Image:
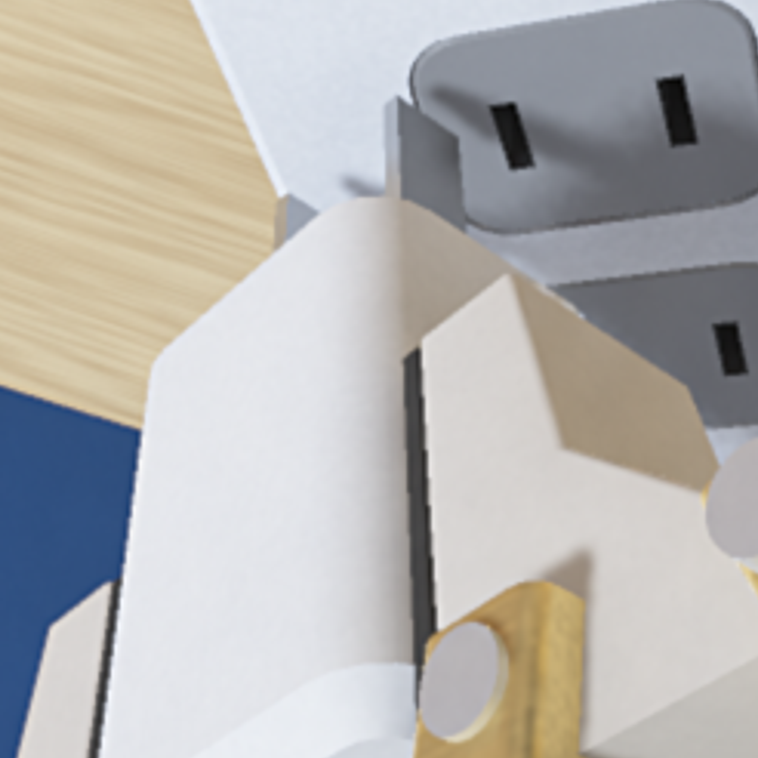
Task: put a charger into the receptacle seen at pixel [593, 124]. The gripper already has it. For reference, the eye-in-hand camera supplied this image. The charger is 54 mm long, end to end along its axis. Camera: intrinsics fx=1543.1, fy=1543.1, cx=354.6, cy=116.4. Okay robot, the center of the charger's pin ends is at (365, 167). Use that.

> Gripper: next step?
Swing the charger's tail end 7° left and 2° away from the camera, pivoting on its leading end. Twist it 32° clockwise, as seen from its tail end. Move the charger 17 mm right and 3 mm toward the camera. Then push it straight in.
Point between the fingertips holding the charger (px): (344, 519)
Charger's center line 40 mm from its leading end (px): (371, 622)
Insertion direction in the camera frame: [0.11, -0.65, 0.75]
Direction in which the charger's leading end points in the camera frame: [0.00, -0.62, 0.78]
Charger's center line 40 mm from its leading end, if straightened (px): (289, 631)
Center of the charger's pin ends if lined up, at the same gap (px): (593, 153)
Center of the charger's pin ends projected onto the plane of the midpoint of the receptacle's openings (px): (370, 139)
